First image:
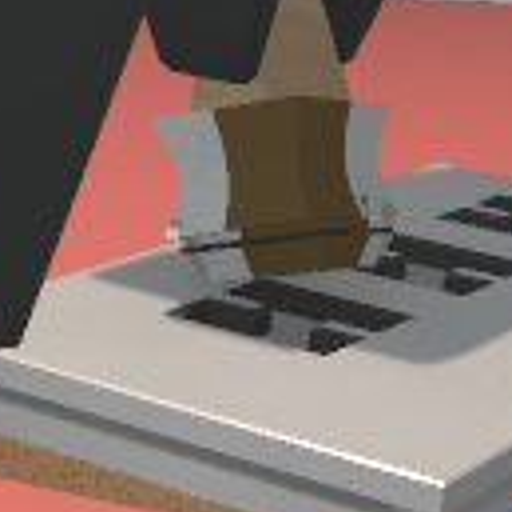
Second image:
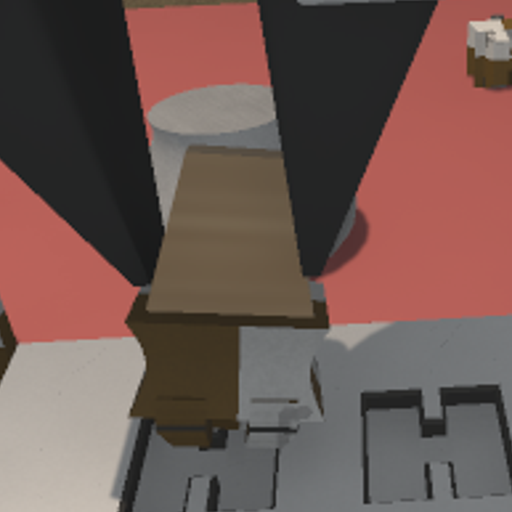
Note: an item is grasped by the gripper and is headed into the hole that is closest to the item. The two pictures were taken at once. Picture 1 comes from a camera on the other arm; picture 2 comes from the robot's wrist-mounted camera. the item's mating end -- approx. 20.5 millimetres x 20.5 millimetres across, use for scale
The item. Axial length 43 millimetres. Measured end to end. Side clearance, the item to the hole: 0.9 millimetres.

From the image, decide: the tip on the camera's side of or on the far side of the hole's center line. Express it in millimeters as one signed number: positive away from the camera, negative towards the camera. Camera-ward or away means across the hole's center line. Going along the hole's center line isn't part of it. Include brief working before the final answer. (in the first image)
The first image: tip at (292, 274), hole at (291, 314)
The second image: tip at (230, 421), hole at (205, 453)
Let g be the gap along the axis, d the offset away from the first image's camera, and s the offset to the right in the first image
s ≈ -0.4 mm
In the first image it looks 5.2 mm out along the axis: 0.96 g + 0.28 d = 5.2
In the second image it looks 5.1 mm across the axis (right is positive): 0.98 d + 0.2 s = 5.1
Solving: g = 3.9 mm, d = 5.3 mm
Final answer: 5.3
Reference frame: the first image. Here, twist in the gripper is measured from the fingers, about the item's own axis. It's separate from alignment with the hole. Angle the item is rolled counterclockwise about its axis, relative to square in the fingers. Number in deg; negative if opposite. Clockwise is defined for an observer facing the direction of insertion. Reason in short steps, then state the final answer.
Across its tip, its midline runs from (237, 280) to (348, 267)
Square in the fingers, that would run from (240, 280) to (345, 267)
So it's rolled about 5° counterclockwise
Final answer: 5
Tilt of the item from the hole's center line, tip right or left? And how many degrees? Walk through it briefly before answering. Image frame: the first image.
Tip at (292, 274)
20 mm back along its center line: (275, 117)
If it were straight, that would be at (305, 119)
The difference has a component of 30.6 px left
At about 7.84 px/mm, that's 30.6 / 7.84 = 3.9 mm
Its rear end leans asin(3.9 / 20) = 11° that way, so its tip points right
Final answer: 11° right
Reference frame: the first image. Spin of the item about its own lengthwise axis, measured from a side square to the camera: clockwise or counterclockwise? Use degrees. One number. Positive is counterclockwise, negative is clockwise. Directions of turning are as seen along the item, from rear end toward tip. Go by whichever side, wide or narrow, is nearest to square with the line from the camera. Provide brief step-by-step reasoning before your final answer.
Across its tip, its midline runs from (237, 280) to (348, 267)
Square to the camera, that would run from (229, 280) to (354, 267)
So it's rolled about 27° clockwise
Final answer: -27
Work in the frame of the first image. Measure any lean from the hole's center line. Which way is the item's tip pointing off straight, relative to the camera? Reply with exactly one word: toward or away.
toward
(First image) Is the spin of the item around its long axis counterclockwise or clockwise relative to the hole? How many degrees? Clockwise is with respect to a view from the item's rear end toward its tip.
4° counterclockwise
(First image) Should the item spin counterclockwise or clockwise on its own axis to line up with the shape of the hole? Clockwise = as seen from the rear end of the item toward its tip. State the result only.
clockwise
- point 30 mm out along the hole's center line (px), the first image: (312, 78)
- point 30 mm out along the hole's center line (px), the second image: (165, 307)
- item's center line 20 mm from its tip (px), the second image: (232, 304)
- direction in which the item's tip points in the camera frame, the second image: [-0.09, 0.92, 0.38]
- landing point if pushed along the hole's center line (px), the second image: (234, 437)
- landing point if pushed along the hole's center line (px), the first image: (289, 302)
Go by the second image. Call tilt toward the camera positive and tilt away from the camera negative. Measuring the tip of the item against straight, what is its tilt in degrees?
+15°
